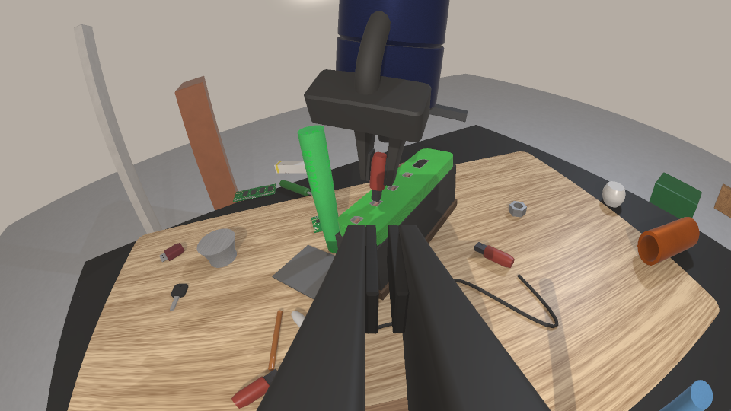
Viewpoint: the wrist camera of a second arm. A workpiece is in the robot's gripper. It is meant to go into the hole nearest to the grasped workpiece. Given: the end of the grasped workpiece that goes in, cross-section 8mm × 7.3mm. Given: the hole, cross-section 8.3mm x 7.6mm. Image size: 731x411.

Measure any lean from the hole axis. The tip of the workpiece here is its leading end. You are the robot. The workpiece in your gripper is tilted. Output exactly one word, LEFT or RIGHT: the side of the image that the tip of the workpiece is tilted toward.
LEFT

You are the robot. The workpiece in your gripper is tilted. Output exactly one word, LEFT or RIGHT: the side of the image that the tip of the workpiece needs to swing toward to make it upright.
RIGHT

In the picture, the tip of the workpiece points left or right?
left
